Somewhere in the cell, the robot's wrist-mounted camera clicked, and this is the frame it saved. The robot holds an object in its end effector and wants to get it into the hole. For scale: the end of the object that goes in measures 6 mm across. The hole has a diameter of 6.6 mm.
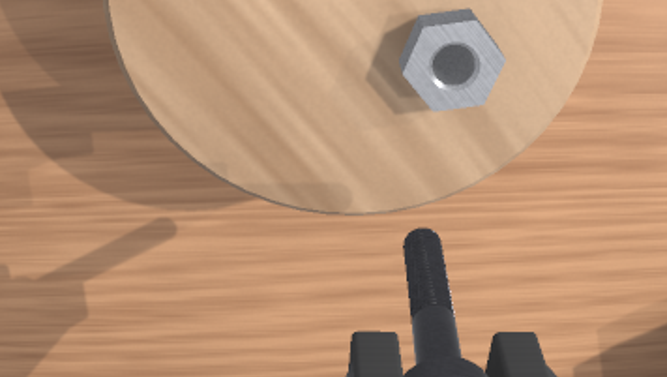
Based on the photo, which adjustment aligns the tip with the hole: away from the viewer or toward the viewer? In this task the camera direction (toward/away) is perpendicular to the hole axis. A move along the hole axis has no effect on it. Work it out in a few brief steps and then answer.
Tip at [422, 243], hole at [454, 66]
Gap along the axis ≈ 9.6 mm
Pushed straight in, it lands at [415, 211]
Its miss has a component of 128.1 px away from the viewer
Scale that way ≈ 5.74 px/mm
Offset = 128.1 / 5.74 = 22.3 mm
Final answer: toward

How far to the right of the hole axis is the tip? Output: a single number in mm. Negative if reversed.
-12.1

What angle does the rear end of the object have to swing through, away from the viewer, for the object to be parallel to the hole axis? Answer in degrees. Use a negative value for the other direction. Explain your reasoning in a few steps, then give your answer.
If it were straight, the object would be seen about 34° from end-on
It's seen about 31° from end-on
Its rear end leans 34 - 31 = 3° toward the viewer, so its tip points away from the viewer
Final answer: 3
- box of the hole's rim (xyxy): [432, 46, 476, 87]
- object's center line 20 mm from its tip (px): [433, 320]
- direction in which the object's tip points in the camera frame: [0.08, -0.46, 0.89]
